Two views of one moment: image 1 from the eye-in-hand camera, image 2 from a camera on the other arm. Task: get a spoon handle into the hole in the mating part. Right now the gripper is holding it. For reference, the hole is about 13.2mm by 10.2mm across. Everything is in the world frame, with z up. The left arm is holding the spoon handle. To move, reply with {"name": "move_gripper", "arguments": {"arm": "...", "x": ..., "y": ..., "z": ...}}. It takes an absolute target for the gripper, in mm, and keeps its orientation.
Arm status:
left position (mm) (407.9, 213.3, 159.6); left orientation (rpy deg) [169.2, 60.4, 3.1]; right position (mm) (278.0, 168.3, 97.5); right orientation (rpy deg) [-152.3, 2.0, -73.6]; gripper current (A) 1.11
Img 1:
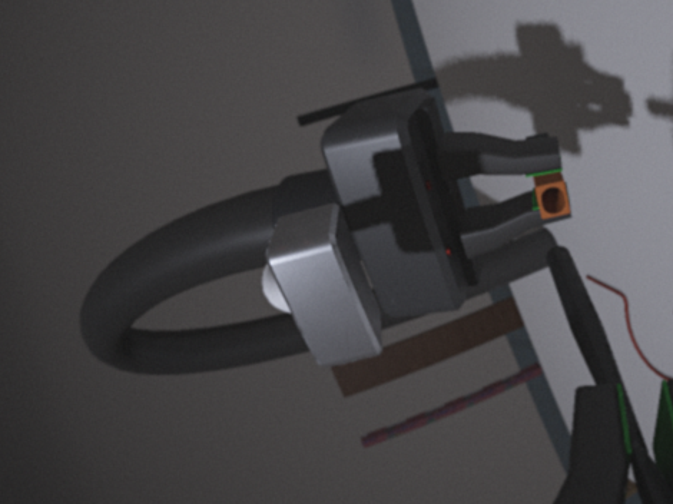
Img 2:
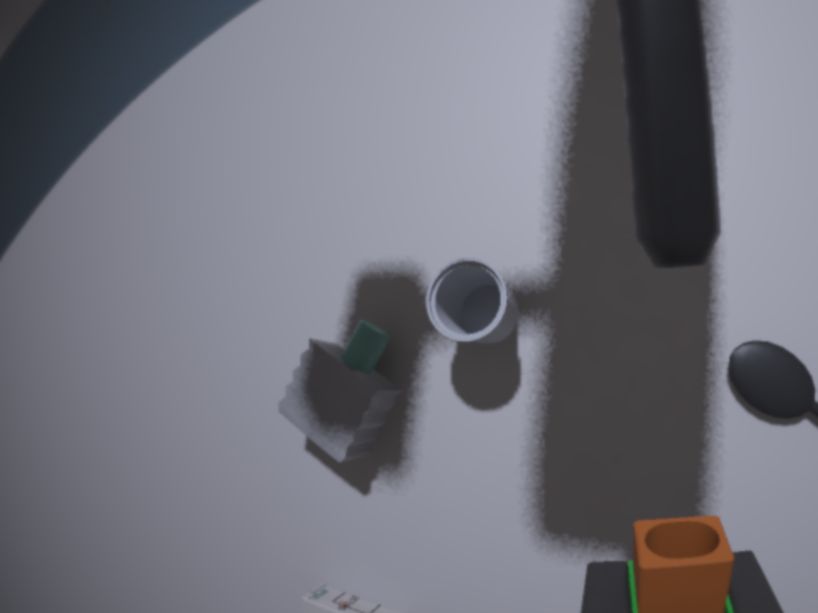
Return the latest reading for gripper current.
1.11 A

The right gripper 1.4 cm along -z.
{"name": "move_gripper", "arguments": {"arm": "right", "x": 278.0, "y": 168.3, "z": 83.5}}
